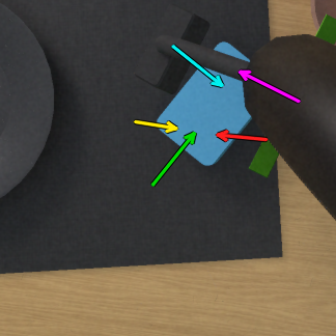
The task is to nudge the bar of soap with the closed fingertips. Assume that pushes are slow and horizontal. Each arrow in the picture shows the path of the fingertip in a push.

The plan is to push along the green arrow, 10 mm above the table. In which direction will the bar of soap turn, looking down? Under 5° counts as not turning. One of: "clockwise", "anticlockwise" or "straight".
straight
